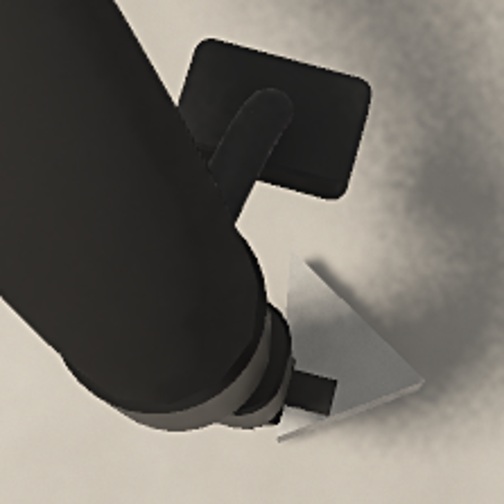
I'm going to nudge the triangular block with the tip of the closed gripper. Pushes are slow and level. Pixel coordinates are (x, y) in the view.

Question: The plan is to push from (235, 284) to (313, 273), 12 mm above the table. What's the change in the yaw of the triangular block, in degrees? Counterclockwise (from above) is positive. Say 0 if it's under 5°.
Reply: -33
